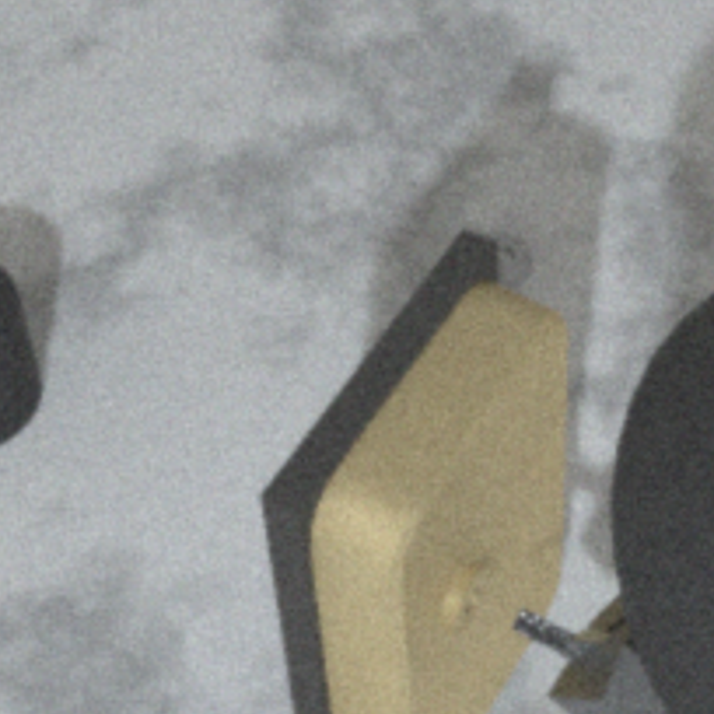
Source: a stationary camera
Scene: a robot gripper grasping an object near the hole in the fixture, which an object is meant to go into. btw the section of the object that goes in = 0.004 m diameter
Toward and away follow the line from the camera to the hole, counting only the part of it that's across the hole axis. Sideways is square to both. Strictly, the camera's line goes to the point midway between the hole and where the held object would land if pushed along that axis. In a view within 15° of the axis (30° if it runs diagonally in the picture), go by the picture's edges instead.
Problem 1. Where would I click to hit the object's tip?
[517, 618]
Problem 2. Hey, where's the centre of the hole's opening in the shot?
[472, 601]
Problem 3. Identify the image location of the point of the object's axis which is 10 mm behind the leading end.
[575, 648]
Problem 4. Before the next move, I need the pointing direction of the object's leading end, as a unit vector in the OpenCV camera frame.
[-0.89, -0.41, 0.18]
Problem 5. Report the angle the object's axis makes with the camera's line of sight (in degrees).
80.0°
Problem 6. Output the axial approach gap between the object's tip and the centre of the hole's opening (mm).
7 mm
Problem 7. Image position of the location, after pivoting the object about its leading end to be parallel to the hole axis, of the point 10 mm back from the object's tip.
[576, 645]
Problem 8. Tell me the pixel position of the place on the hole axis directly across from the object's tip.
[512, 620]
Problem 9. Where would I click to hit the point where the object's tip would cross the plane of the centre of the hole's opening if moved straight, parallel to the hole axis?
[477, 599]
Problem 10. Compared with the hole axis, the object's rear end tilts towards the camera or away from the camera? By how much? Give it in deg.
Hard to tell from this view: somewhere between 10.0° towards and 22.0° away. A closer look or another angle would help.
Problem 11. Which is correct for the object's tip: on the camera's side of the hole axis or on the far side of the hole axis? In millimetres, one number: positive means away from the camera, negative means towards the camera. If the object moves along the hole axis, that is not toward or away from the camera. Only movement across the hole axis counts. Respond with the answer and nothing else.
2
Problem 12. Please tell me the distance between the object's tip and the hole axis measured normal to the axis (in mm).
2 mm
